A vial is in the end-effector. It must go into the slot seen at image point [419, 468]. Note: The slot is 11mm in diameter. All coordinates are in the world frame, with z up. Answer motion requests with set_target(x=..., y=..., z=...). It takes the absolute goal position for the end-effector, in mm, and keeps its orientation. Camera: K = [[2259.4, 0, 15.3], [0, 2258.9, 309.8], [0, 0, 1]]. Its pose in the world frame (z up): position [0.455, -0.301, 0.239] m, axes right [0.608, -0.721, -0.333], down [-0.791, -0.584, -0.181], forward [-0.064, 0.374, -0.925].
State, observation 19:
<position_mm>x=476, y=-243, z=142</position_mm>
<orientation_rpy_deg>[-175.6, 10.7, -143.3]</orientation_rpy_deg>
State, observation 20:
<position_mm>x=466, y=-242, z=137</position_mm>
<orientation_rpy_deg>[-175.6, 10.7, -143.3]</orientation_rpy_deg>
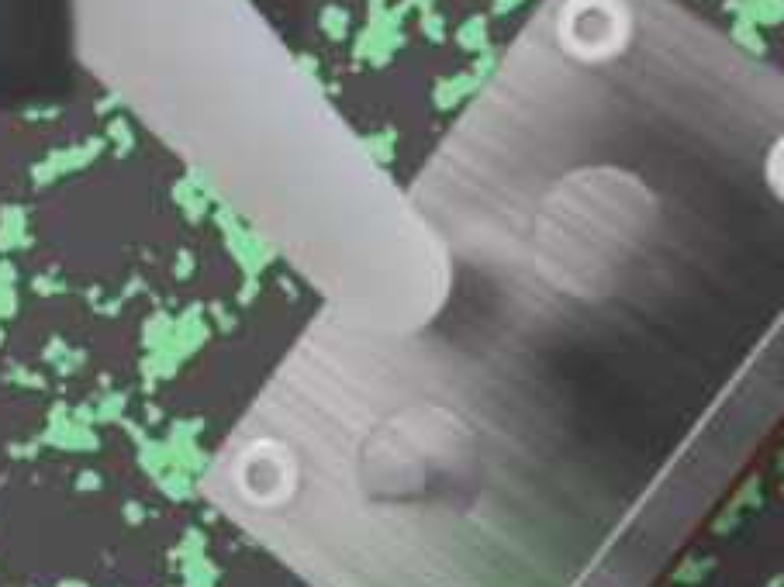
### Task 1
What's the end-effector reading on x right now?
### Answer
466 mm
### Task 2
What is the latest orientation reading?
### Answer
[-175.6, 10.7, -143.3]
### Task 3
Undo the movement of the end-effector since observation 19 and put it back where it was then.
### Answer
set_target(x=476, y=-243, z=142)
